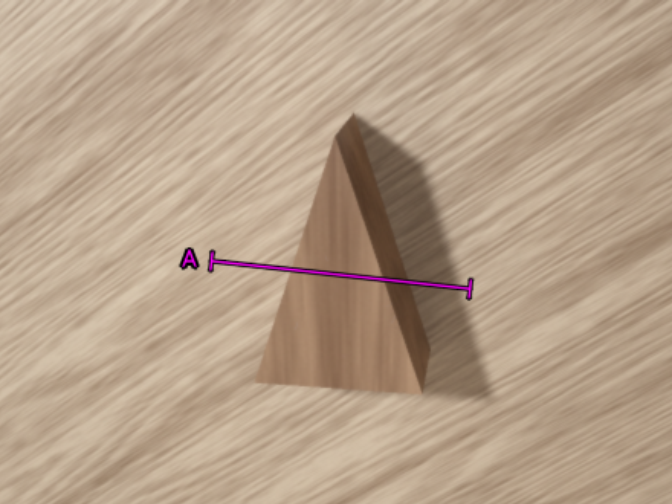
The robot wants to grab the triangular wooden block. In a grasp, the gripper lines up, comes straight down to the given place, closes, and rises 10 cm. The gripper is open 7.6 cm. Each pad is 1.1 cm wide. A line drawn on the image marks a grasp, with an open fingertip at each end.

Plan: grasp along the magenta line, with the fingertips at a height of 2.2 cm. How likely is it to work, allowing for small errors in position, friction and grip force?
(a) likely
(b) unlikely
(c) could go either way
a
